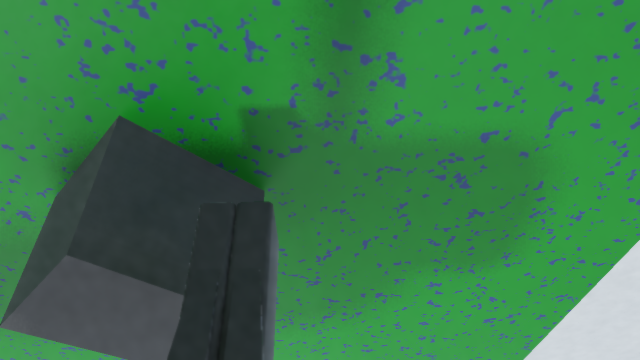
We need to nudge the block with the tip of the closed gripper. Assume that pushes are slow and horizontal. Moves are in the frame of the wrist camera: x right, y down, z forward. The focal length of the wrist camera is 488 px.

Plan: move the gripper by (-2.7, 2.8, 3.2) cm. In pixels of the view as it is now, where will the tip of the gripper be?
(168, 308)

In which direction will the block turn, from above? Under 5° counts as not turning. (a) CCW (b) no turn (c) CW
c

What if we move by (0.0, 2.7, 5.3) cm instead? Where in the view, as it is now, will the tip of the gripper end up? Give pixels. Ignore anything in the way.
(266, 290)

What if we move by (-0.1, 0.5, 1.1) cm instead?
(244, 242)

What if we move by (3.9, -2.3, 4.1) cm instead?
(385, 141)

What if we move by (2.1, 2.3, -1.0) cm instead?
(333, 338)
